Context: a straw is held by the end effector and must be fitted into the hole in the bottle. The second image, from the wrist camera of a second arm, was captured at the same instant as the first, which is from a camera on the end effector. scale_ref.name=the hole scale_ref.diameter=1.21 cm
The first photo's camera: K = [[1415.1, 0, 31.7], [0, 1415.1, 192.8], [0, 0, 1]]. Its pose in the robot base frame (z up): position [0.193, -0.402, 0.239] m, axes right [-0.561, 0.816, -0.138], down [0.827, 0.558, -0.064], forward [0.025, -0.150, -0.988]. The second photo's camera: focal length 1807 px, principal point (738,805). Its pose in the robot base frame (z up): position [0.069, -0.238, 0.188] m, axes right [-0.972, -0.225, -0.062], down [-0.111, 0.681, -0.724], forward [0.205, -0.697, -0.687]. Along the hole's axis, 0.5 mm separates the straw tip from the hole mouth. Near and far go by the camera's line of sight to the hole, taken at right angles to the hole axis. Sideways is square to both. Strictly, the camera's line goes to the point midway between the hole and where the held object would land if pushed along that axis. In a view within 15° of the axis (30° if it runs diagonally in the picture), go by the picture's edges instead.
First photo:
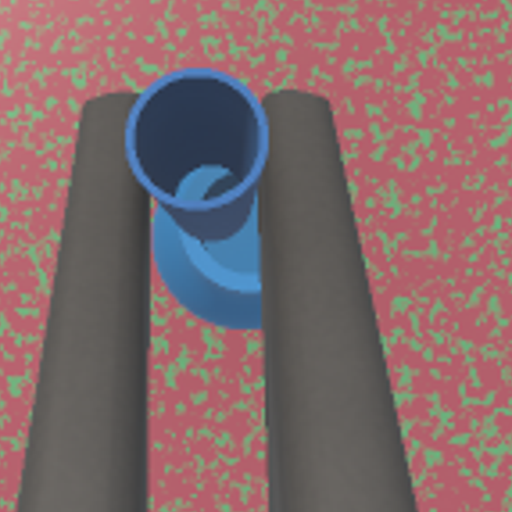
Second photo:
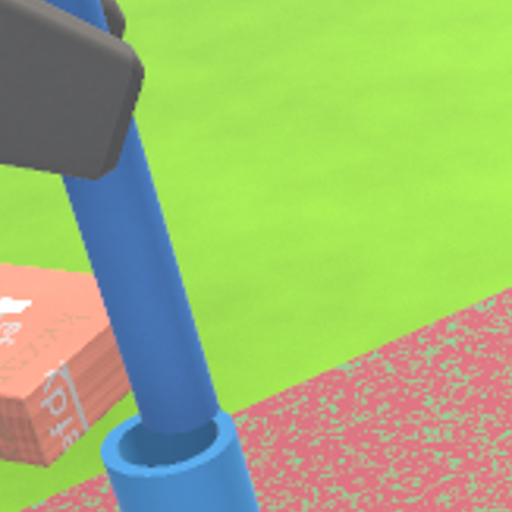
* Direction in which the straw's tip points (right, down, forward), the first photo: [0.14, 0.06, 0.99]

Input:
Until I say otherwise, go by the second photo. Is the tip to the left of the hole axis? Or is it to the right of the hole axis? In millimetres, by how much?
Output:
Right, 2.4 mm

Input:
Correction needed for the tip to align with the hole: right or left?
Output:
Left
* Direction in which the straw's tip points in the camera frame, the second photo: [0.06, 0.72, 0.69]
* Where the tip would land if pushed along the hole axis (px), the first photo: (211,201)
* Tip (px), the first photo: (211,201)
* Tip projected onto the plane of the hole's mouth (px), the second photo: (182,416)
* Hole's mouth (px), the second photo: (168,439)
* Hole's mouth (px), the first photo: (249,221)
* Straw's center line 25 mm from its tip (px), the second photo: (120,219)

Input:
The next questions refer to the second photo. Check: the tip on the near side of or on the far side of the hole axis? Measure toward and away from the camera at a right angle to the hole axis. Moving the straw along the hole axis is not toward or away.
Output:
Far side

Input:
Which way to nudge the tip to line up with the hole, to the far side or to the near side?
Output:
Near side
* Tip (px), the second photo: (180,413)
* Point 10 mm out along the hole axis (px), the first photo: (250,217)

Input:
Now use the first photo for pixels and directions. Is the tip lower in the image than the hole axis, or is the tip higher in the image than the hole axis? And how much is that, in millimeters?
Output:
Higher, 2.3 mm

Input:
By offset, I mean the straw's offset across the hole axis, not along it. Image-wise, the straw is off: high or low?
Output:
High
